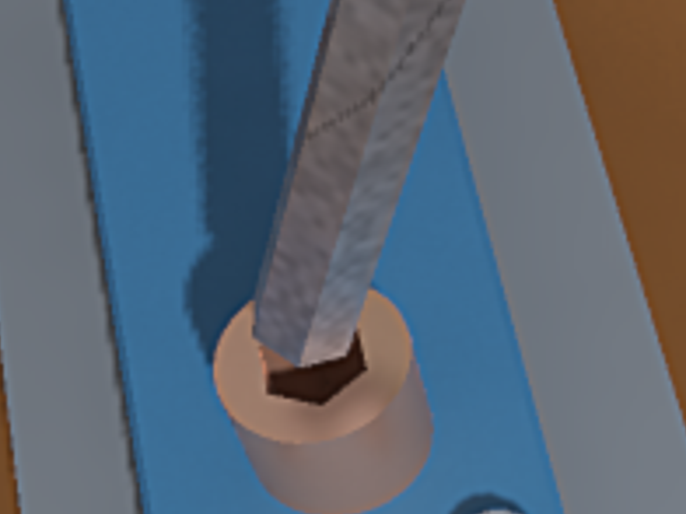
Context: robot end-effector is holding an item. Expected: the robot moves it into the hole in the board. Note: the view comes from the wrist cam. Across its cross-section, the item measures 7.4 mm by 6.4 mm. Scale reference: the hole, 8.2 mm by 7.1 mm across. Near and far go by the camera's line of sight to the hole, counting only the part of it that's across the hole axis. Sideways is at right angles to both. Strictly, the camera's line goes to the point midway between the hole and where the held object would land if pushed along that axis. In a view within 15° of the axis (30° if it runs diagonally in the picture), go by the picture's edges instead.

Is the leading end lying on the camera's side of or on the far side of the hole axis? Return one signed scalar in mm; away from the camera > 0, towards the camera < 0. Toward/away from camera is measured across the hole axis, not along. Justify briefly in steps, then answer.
Leading end at (299, 329), hole at (312, 358)
Gap along the axis ≈ 3.5 mm
Pushed straight in, it lands at (310, 359)
Its miss has a component of 0.4 px towards the camera
Scale that way ≈ 11.64 px/mm
Offset = 0.4 / 11.64 = 0.0 mm
=> 0.0

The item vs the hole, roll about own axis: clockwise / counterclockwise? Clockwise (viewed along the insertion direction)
clockwise

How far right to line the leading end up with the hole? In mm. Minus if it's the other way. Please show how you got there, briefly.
Leading end at (299, 329), hole at (312, 358)
Gap along the axis ≈ 3.5 mm
Pushed straight in, it lands at (310, 359)
Its miss has a component of 1.9 px left
Scale that way ≈ 14.34 px/mm
Offset = 1.9 / 14.34 = 0.1 mm
=> 0.1

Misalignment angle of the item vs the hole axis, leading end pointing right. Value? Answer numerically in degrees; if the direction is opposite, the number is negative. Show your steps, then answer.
Leading end at (299, 329)
20 mm back along its center line: (363, 110)
If it were straight, that would be at (220, 118)
The difference has a component of 137.6 px right
At about 17.15 px/mm, that's 137.6 / 17.15 = 8.0 mm
Its tail end leans asin(8.0 / 20) = 24° that way, so its leading end points left
=> -24
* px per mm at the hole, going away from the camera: 11.6
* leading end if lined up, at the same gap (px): (301, 328)
